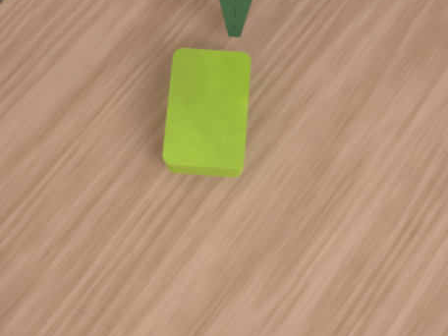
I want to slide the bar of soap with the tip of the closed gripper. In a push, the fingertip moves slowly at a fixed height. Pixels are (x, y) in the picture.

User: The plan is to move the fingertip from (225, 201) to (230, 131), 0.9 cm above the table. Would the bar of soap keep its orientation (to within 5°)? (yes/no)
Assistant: no

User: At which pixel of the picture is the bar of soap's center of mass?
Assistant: (208, 112)
